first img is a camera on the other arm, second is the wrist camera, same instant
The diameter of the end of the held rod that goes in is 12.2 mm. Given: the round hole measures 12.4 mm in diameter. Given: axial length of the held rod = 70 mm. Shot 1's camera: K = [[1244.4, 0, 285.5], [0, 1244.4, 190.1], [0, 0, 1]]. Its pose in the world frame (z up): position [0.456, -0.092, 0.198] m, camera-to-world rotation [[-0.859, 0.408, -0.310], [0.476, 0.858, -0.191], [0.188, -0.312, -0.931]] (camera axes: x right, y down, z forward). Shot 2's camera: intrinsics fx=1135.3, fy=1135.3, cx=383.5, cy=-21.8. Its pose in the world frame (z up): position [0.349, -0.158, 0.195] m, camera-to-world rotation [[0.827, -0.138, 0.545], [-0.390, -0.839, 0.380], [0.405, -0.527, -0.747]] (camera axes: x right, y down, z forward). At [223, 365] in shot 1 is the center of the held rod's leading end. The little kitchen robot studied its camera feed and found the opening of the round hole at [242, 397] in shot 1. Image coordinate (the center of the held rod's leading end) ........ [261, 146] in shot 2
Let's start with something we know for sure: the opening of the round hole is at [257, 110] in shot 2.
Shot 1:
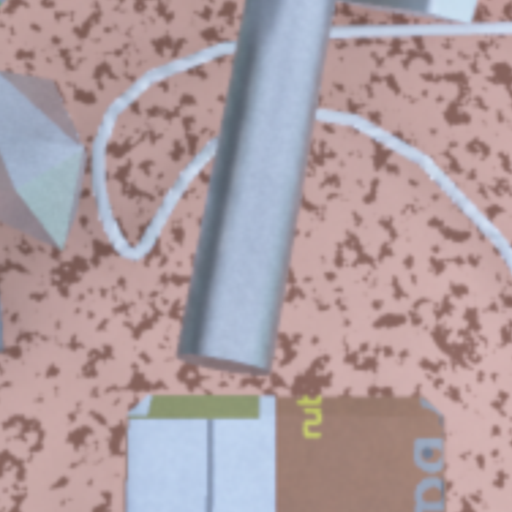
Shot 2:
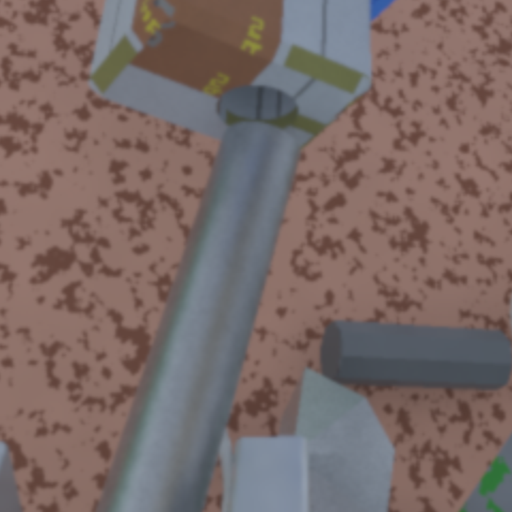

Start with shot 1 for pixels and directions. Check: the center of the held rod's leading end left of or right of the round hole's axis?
Left

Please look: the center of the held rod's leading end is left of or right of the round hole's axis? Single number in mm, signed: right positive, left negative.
-2.5

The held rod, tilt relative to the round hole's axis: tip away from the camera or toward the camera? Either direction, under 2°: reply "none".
Toward

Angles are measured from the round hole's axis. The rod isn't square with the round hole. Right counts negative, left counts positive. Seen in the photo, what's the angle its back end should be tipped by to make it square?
10°

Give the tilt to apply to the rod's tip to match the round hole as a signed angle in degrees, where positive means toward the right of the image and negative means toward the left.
+10°

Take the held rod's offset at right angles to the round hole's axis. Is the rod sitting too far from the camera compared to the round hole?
Yes

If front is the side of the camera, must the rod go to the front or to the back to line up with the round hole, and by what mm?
To the front, 2.8 mm.
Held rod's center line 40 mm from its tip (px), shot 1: [277, 68]
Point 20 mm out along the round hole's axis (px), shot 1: [244, 235]
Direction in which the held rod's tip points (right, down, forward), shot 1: [-0.17, 0.95, -0.27]
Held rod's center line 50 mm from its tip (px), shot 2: [158, 482]
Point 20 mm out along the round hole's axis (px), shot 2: [248, 226]
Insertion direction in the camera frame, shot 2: [-0.01, -0.73, 0.68]
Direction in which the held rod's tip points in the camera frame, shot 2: [0.17, -0.70, 0.69]
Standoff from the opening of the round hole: 4.1 mm
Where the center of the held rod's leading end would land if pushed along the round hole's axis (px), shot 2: [263, 124]
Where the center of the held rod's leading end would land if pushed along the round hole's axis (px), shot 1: [222, 398]

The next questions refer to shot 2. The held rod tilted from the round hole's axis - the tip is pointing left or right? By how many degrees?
Right, 11°

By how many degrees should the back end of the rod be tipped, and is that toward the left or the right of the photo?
11°, toward the right.
